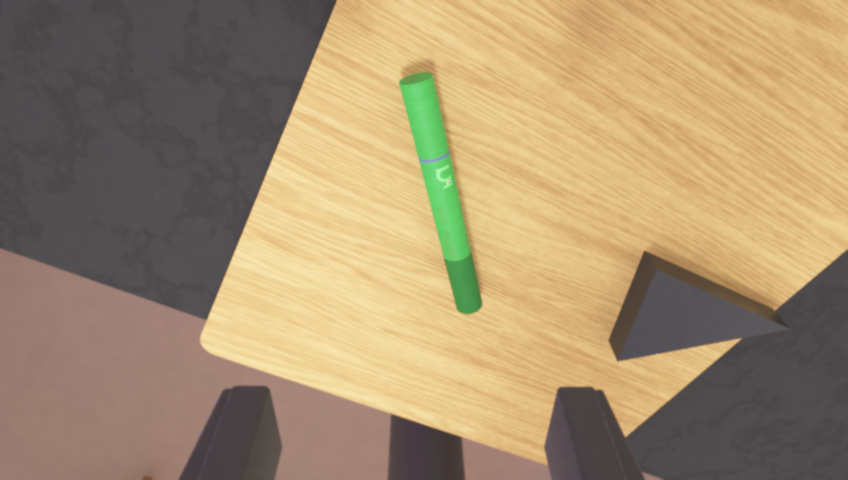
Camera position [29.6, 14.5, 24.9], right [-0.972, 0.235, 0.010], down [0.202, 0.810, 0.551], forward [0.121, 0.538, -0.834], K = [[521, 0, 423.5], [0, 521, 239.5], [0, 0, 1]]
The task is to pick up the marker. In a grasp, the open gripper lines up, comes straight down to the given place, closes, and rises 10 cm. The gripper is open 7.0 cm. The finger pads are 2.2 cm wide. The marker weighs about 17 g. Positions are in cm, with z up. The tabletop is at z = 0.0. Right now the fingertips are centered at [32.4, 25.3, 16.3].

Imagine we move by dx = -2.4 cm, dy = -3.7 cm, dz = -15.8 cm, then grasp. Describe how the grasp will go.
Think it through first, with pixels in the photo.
Open fingertips: [371, 76] and [521, 78]
Their height above the table: 0.5 cm
Way in: clear.
The fingers overlap it by 1.1 cm from their tips.
Width at the pads: 1.6 cm
Once gripped, the pads press on it head-on.
Weight: about 17 g
Center of mass: [446, 207], 6.6 cm horizontally from the middle of where it's gripped
The pads can hold that.
Answer: It's held firmly, and lifts cleanly.

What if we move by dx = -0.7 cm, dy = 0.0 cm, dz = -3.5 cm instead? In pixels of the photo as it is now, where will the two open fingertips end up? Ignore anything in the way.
[322, 320] and [547, 321]

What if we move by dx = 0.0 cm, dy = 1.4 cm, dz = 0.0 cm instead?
[297, 451] and [555, 451]
